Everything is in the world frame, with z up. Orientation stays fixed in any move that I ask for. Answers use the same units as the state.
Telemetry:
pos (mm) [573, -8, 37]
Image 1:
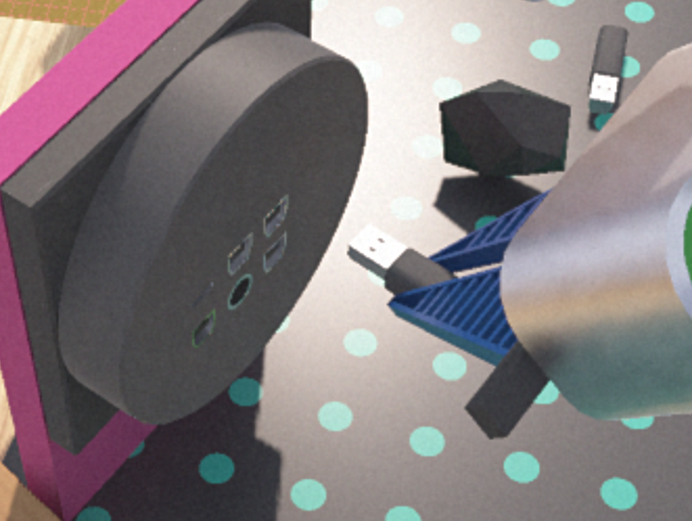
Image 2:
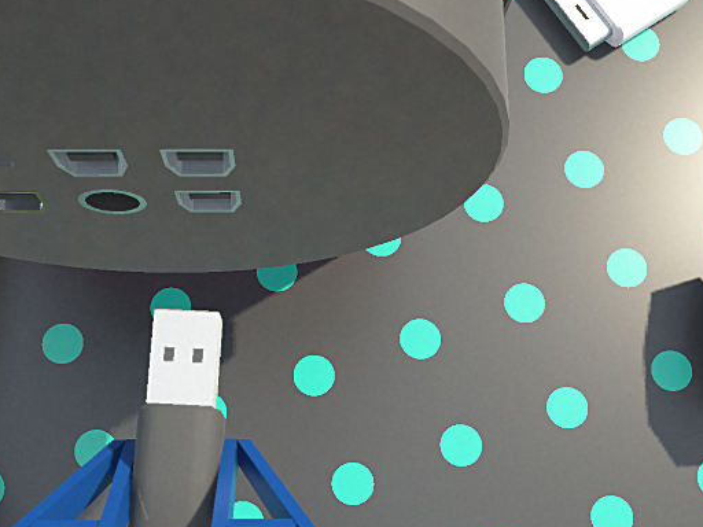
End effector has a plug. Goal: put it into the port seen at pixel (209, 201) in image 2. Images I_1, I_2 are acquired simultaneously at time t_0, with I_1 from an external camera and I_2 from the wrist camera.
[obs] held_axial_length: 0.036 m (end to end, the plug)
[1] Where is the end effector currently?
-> [573, -8, 37]
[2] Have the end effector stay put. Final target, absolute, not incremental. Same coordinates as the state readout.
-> [573, -8, 37]
